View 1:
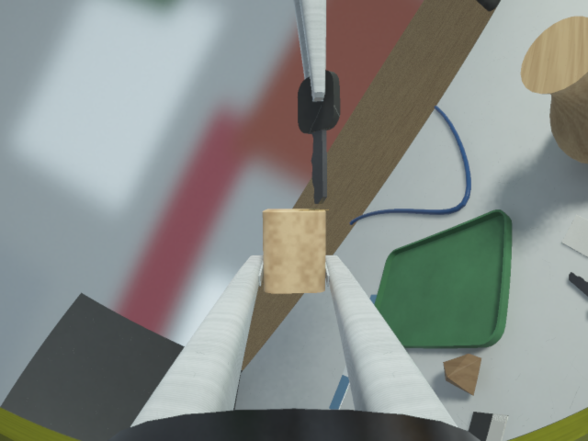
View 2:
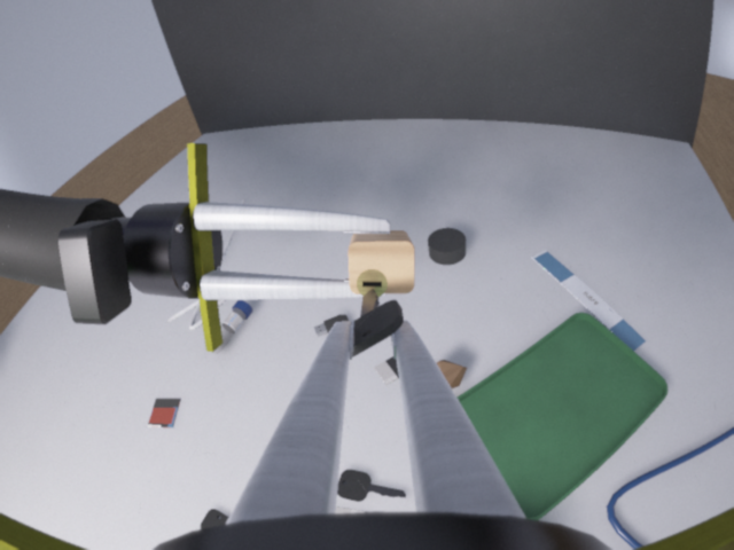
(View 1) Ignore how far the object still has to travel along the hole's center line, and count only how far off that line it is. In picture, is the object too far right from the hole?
Yes
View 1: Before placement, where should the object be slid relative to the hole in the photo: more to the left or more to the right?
It should be slid more to the left.
